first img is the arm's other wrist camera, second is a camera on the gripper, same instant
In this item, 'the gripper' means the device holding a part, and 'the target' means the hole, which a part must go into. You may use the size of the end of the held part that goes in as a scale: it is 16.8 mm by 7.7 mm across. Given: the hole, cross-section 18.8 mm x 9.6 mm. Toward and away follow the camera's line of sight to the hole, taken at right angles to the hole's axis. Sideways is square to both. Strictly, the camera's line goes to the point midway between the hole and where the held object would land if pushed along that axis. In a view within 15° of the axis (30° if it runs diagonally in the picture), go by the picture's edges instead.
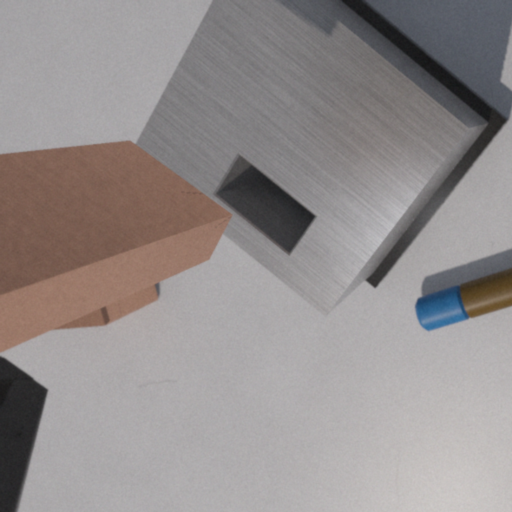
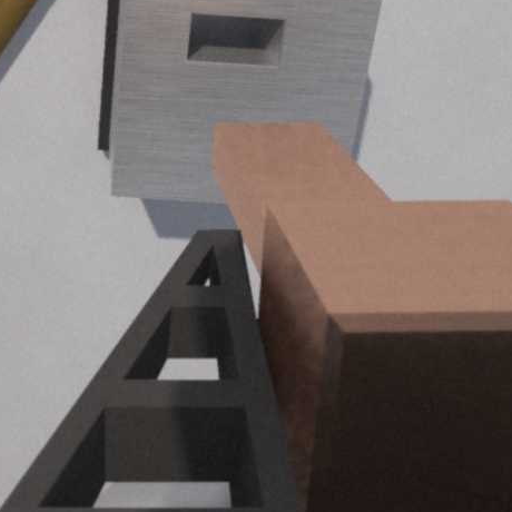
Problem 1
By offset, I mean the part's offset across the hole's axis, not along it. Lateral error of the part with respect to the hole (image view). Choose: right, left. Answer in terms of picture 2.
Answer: Left
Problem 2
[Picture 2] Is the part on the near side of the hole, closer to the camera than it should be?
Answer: No
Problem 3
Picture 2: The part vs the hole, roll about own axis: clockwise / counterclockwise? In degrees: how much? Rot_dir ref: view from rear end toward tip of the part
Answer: 3.9° counterclockwise
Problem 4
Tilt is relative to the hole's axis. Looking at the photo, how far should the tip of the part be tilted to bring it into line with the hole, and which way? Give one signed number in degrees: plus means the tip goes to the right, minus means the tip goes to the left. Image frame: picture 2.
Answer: 2.2°
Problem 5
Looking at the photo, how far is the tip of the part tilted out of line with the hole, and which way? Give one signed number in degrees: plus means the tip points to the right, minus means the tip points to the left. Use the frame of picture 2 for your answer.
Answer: -2.2°
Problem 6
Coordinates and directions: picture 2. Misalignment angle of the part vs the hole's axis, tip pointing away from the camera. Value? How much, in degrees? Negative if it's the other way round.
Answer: 1.1
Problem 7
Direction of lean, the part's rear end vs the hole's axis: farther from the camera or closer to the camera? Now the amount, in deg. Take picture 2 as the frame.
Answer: 1.1° closer
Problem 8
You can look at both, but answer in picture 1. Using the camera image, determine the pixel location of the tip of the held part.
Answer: [170, 201]
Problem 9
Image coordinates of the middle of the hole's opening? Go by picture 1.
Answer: [264, 205]
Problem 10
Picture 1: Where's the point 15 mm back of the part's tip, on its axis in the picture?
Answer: [91, 221]
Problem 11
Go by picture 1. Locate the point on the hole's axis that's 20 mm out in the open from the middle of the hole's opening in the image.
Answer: [213, 222]
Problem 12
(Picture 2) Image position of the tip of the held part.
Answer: [265, 145]
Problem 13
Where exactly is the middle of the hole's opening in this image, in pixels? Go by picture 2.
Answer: [235, 40]
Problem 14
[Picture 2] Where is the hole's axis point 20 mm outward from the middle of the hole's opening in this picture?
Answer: [252, 65]
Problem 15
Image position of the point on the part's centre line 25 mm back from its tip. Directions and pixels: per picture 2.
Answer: [303, 203]
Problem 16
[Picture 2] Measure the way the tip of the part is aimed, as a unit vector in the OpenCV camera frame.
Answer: [-0.02, -0.36, 0.93]
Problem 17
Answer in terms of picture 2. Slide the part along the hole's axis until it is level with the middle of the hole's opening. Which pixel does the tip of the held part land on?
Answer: [230, 79]
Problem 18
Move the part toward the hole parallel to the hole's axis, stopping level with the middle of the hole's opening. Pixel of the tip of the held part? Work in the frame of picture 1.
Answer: [286, 172]
